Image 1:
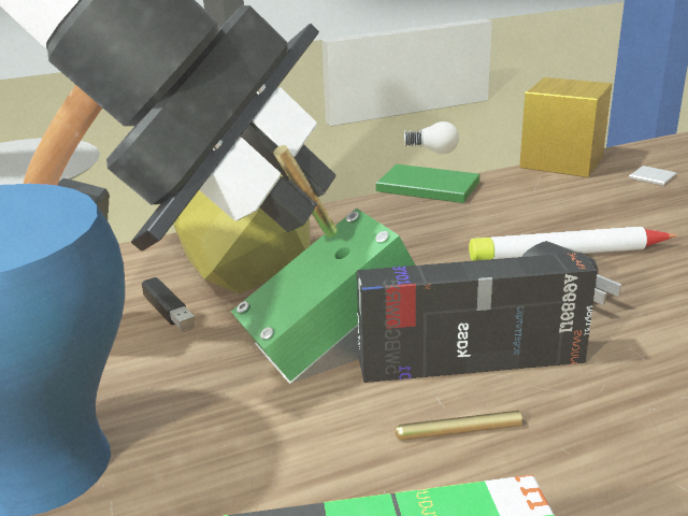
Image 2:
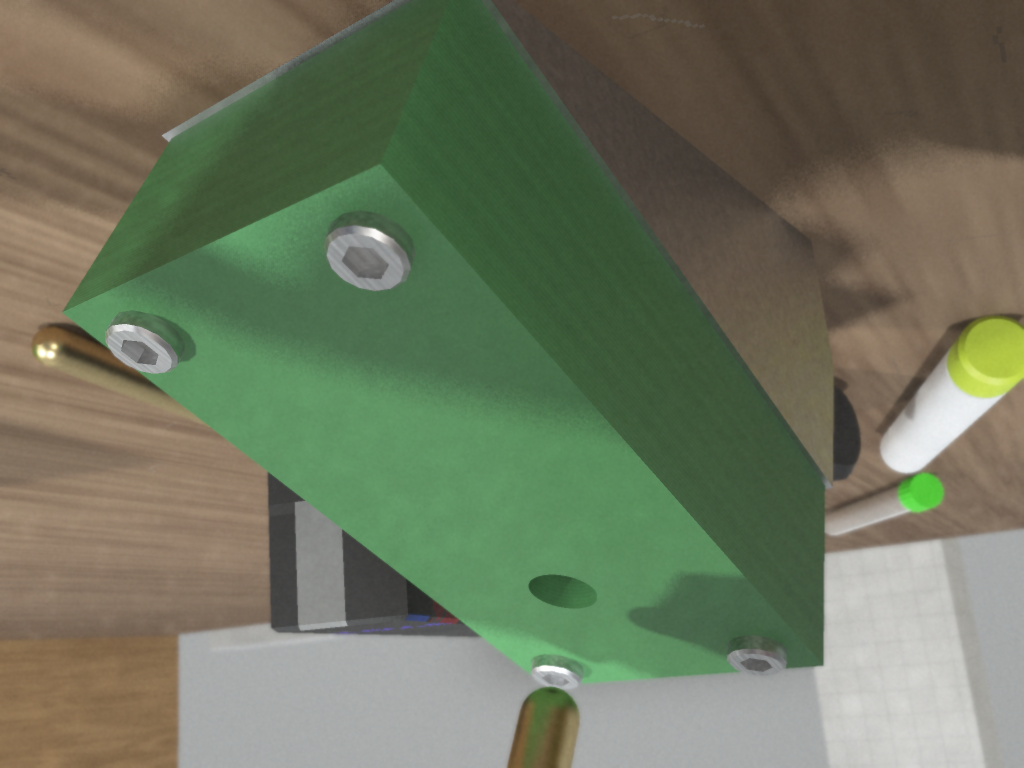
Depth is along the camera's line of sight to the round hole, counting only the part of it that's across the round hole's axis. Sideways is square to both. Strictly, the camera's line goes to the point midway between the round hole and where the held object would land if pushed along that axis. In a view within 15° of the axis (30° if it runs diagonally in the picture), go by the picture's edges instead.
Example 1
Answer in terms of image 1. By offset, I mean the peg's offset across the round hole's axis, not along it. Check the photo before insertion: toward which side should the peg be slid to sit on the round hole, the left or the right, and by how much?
The left, 1.0 mm
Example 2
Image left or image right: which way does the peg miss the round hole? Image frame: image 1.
Image right
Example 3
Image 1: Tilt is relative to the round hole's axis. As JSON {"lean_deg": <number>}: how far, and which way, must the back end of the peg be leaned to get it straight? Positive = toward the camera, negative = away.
{"lean_deg": -2}
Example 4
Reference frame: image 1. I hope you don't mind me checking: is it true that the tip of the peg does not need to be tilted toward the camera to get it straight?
No
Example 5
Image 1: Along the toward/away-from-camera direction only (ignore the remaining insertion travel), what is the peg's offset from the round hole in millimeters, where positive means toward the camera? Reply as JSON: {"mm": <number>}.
{"mm": -0.7}
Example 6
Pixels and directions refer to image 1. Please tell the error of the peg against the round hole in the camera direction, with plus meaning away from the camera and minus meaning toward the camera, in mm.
+0.7 mm
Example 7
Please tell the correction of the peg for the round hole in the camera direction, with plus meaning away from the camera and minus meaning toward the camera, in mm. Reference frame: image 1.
-0.7 mm
